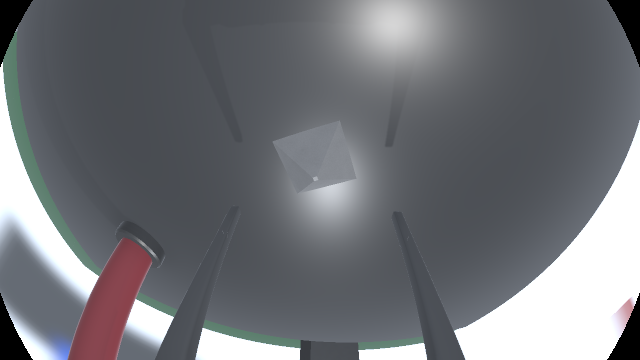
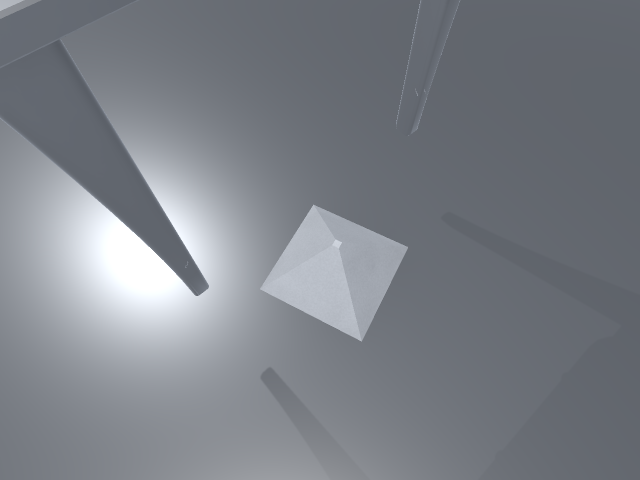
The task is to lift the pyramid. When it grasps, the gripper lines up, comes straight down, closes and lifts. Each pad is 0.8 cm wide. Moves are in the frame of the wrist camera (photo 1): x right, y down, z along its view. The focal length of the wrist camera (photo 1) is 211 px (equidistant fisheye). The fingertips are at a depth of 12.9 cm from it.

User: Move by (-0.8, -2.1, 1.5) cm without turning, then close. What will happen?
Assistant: It slips out of the fingers as they lift.

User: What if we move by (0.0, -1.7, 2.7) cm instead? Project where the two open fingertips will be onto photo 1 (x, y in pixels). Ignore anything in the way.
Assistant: (252, 182) and (381, 186)

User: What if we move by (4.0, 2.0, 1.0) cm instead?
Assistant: (303, 238) and (434, 236)

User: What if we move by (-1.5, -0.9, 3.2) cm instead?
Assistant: (237, 192) and (360, 196)
